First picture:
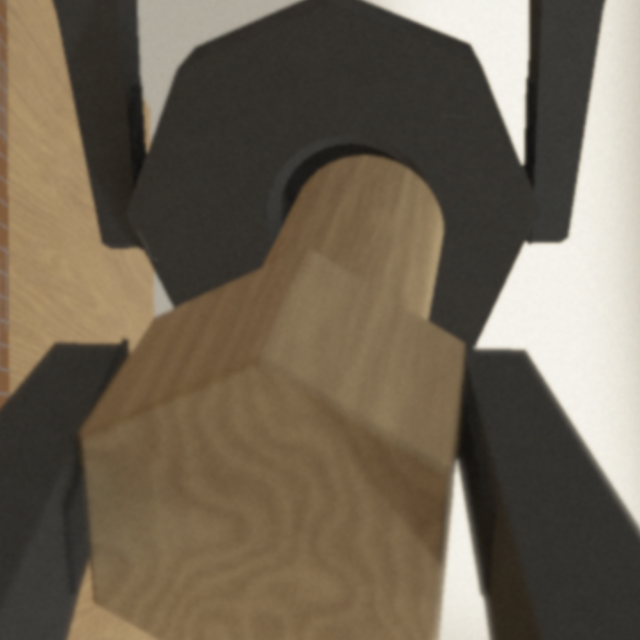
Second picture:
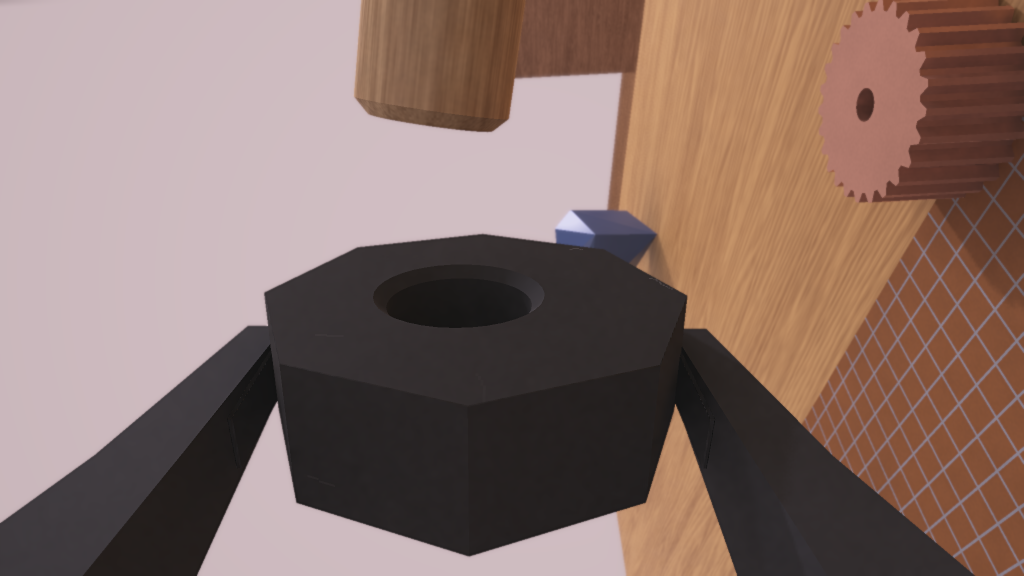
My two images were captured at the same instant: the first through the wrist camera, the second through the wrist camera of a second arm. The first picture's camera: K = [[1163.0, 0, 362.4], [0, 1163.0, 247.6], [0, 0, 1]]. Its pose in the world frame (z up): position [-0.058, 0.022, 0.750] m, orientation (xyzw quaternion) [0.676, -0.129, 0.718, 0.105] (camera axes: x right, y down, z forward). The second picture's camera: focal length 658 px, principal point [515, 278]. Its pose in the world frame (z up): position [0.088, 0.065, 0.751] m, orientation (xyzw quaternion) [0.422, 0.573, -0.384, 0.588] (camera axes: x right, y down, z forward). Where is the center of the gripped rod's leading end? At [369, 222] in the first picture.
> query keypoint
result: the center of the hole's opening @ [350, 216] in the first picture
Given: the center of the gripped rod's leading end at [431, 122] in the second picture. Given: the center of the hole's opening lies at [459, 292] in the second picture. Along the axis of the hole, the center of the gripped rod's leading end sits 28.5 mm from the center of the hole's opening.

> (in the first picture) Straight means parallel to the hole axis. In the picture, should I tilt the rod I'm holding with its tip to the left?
Yes
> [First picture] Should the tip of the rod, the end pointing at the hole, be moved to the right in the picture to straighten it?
No
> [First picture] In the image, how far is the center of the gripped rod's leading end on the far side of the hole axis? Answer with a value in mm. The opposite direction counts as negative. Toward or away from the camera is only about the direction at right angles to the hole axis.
-8.2
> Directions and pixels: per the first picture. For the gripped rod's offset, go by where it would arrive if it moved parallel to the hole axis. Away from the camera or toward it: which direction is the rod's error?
Toward the camera.
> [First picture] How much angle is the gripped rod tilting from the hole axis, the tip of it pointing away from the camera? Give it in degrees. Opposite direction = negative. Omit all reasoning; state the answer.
-5
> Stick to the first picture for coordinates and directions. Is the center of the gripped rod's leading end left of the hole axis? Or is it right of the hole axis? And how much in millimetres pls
Right, 2.9 mm
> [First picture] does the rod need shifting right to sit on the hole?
no
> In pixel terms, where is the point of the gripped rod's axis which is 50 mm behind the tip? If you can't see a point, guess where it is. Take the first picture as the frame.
[308, 404]
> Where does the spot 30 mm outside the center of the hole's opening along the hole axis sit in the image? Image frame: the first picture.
[348, 279]
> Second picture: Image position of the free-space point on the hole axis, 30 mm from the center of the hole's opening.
[457, 105]
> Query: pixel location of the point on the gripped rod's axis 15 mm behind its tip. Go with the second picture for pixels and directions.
[443, 7]
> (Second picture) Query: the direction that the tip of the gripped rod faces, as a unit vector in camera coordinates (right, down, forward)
[-0.15, 0.95, 0.27]
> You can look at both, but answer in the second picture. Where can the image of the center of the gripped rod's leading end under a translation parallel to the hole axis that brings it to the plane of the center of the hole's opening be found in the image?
[436, 311]
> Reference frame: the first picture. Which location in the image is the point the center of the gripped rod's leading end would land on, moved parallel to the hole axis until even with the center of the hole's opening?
[368, 169]
